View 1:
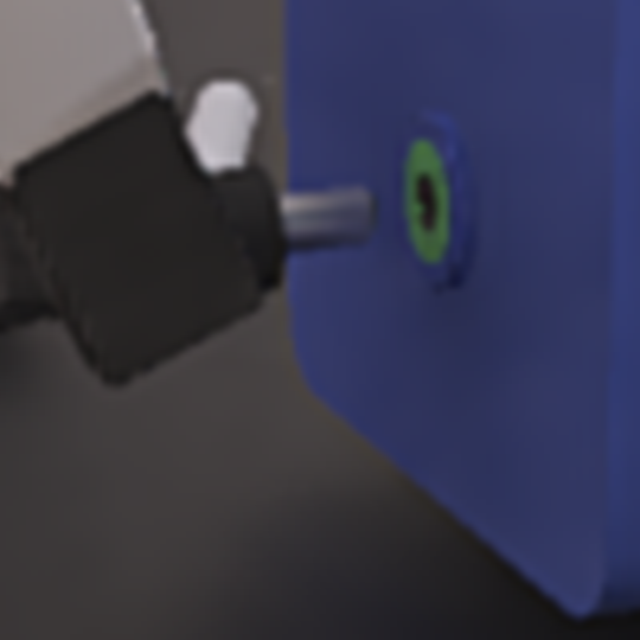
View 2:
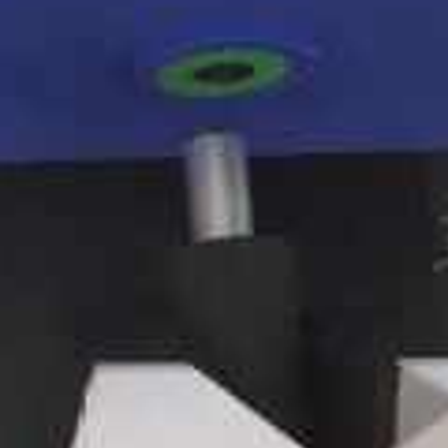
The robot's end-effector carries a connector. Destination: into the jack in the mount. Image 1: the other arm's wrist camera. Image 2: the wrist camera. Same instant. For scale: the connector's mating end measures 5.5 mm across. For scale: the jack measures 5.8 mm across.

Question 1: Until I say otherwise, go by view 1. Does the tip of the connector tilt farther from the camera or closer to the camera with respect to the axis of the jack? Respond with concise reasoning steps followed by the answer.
If it were straight, the connector would be seen about 71° from end-on
It's seen about 69° from end-on
Its rear end leans 71 - 69 = 2° closer to the camera, so its tip points farther from the camera
=> Farther
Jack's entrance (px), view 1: (427, 202)
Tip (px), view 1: (371, 214)
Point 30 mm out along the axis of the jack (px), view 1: (125, 231)
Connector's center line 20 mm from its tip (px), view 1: (173, 239)
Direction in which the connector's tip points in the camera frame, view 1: [0.91, -0.18, 0.38]
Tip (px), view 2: (212, 134)
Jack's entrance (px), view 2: (222, 73)
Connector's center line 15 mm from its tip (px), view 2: (228, 296)
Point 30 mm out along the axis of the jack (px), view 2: (242, 399)
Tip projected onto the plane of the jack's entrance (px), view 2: (209, 77)
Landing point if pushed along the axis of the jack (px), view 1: (423, 209)
